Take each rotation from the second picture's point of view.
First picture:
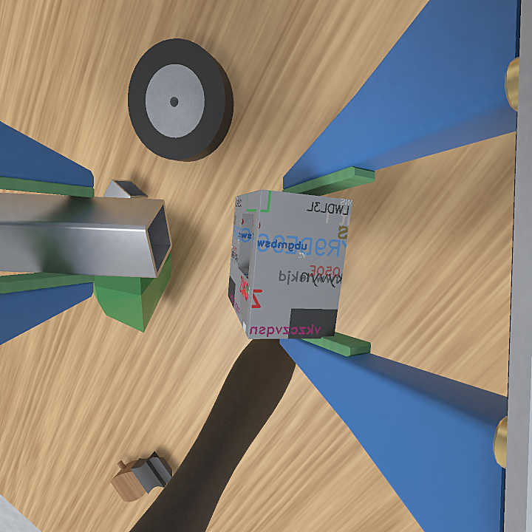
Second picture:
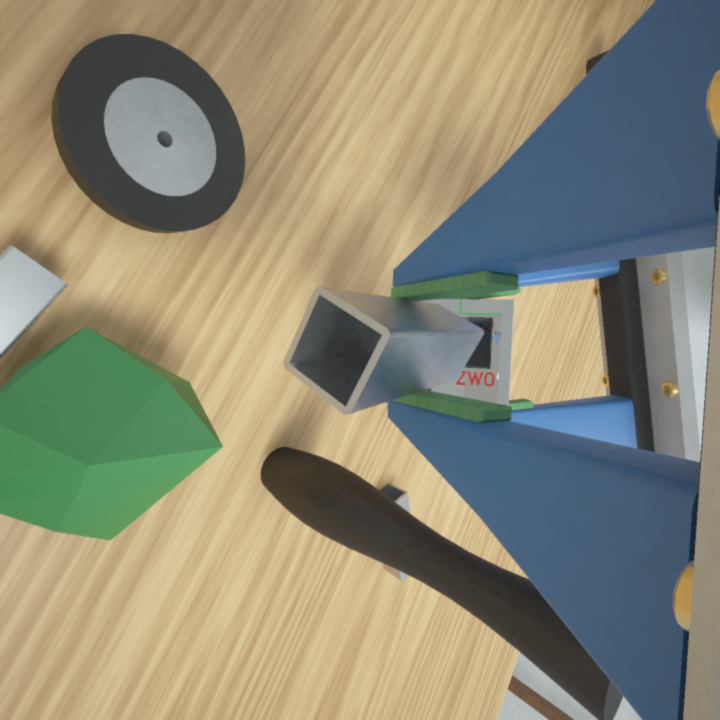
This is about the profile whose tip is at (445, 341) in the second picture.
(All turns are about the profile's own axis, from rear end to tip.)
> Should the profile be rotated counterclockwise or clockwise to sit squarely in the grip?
counterclockwise

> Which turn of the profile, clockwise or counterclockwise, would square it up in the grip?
counterclockwise
